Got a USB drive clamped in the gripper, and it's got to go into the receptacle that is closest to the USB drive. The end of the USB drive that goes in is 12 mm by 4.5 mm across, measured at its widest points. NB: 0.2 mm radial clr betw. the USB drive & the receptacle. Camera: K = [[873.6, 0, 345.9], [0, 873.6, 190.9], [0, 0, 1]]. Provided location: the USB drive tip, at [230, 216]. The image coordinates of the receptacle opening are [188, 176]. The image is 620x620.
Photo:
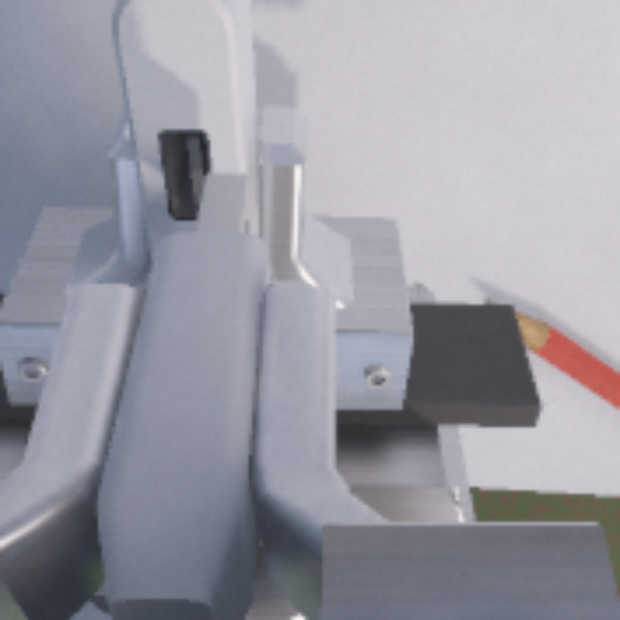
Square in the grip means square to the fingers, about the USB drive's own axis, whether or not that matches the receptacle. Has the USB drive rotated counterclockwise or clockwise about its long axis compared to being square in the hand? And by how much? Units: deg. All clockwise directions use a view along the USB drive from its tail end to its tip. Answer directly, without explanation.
0°
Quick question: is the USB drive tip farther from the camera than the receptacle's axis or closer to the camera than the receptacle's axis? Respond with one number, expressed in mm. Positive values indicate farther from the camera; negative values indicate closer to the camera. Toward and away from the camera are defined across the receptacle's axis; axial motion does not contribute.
-1
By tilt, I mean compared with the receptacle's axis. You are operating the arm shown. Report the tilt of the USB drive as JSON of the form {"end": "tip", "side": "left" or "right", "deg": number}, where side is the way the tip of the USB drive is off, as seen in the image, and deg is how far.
{"end": "tip", "side": "right", "deg": 2}
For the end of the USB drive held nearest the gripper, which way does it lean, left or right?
left
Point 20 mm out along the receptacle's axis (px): [167, 301]
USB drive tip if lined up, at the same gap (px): [181, 217]
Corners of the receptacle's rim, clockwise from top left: [161, 133], [204, 132], [213, 216], [173, 217]
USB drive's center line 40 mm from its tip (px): [178, 567]
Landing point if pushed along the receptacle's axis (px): [234, 174]
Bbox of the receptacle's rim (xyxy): [161, 132, 213, 217]
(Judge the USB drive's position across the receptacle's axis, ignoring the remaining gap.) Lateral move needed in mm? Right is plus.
-5 mm
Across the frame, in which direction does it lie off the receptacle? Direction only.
right
